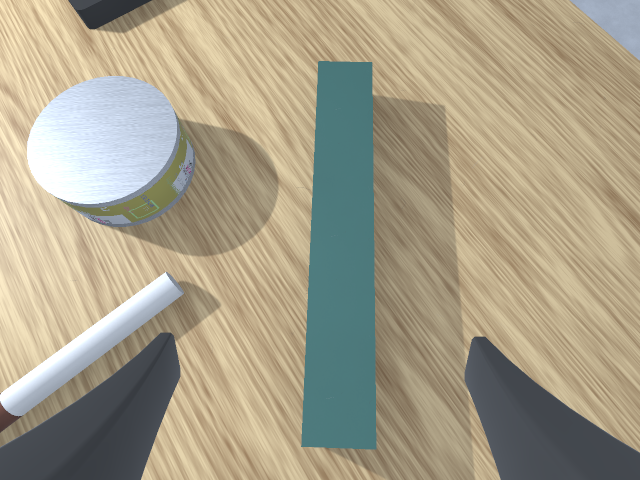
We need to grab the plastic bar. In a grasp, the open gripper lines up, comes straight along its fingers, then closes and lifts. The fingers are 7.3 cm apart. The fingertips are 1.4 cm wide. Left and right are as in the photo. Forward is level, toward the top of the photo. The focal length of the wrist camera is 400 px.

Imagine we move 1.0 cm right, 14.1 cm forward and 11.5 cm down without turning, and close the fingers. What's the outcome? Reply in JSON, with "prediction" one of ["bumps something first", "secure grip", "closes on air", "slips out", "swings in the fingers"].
{"prediction": "secure grip"}

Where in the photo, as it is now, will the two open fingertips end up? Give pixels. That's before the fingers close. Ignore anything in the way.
(279, 134) and (394, 135)

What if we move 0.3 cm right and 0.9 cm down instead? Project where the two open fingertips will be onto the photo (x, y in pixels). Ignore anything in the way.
(198, 355) and (467, 358)

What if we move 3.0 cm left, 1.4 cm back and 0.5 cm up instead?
(32, 417) and (350, 421)

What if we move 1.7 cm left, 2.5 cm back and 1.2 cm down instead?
(117, 453) and (397, 457)

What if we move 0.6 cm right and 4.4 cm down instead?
(235, 360) and (441, 362)

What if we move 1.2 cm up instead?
(158, 350) and (487, 354)

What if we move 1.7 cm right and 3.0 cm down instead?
(261, 358) and (488, 361)

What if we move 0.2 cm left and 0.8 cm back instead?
(164, 385) and (461, 389)
